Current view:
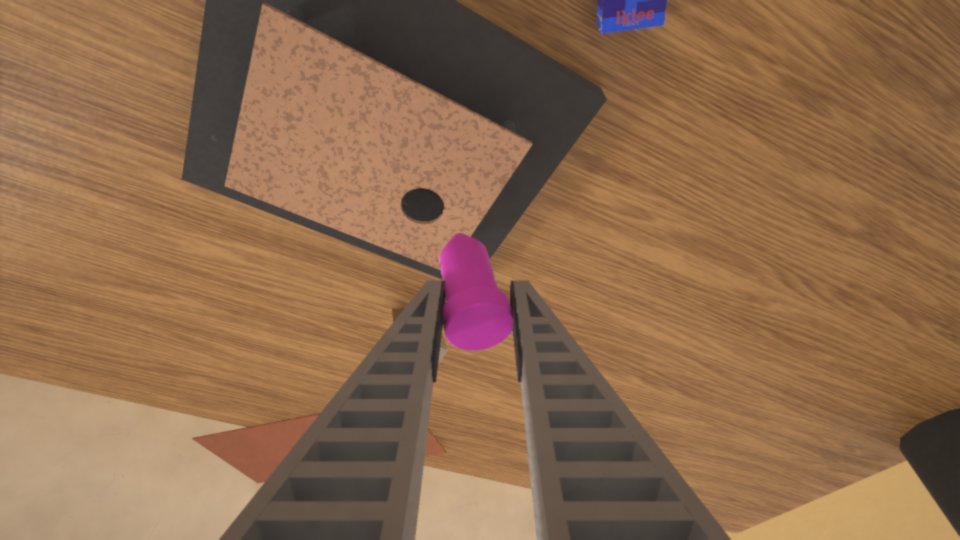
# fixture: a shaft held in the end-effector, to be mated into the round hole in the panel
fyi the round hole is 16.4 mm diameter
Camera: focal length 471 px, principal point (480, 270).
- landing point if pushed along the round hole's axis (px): (460, 207)
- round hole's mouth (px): (422, 206)
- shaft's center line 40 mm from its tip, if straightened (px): (454, 327)
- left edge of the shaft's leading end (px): (451, 239)
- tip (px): (459, 239)
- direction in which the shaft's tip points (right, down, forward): [-0.18, -0.66, 0.73]
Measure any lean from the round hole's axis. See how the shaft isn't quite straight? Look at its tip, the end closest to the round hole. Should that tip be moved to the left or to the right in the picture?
Right
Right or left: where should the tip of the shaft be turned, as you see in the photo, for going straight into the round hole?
right
